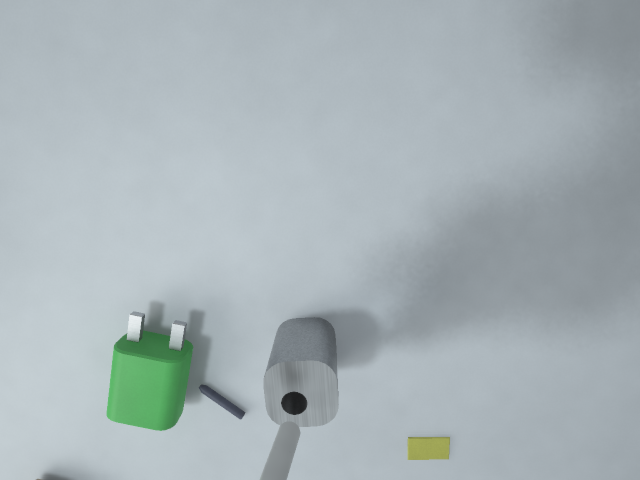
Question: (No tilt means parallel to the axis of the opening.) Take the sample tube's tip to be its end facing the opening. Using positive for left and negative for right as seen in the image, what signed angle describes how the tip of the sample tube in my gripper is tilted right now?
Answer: -8°
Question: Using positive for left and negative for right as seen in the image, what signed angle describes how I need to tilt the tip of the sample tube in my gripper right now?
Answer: 8°
